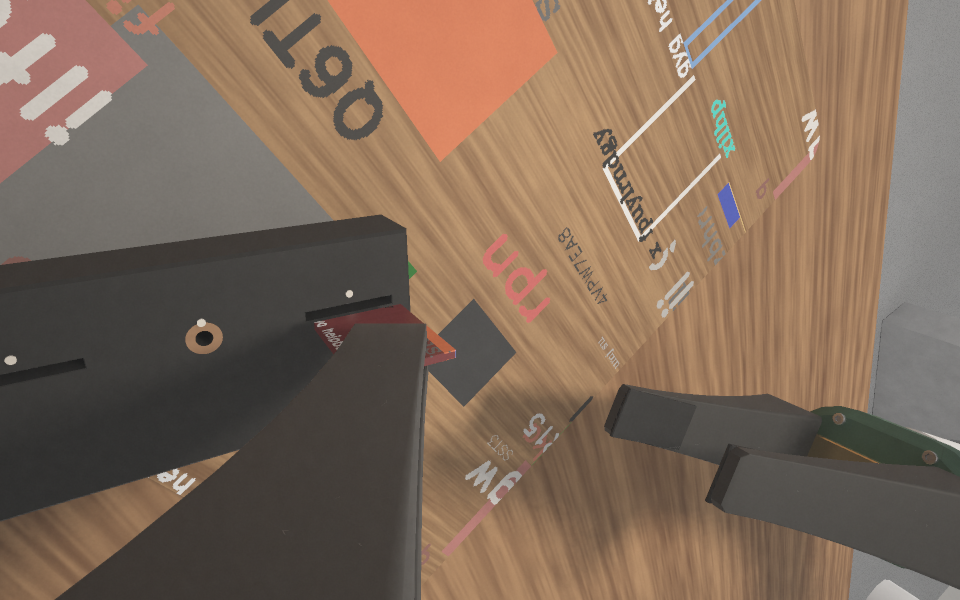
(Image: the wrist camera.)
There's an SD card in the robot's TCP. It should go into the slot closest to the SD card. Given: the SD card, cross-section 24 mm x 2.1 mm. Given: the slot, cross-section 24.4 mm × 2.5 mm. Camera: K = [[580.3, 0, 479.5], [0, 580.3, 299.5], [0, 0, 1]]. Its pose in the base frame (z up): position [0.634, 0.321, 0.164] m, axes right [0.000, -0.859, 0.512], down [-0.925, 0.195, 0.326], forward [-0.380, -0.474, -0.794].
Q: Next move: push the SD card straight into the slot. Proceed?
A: Yes. It's lined up and straight, so push it straight in.

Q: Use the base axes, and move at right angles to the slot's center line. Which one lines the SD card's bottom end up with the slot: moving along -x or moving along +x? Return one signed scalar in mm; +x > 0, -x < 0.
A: 0

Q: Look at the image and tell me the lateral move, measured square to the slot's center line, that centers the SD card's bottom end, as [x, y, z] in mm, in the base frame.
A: [0.0, 0.1, 0.0]

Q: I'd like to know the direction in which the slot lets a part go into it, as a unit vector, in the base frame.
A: [0.00, 0.00, -1.00]

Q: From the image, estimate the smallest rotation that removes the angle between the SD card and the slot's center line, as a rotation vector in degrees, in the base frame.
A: [0, 0, 0]

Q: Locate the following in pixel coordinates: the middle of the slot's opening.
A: (350, 307)

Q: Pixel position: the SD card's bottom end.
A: (358, 316)

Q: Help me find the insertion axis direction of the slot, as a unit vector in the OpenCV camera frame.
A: [-0.51, -0.33, 0.79]

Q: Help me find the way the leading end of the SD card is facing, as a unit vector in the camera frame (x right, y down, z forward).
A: [-0.51, -0.33, 0.79]

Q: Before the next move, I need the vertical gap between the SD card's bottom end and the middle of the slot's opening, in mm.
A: 7

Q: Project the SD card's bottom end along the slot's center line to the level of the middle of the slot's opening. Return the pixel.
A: (350, 307)
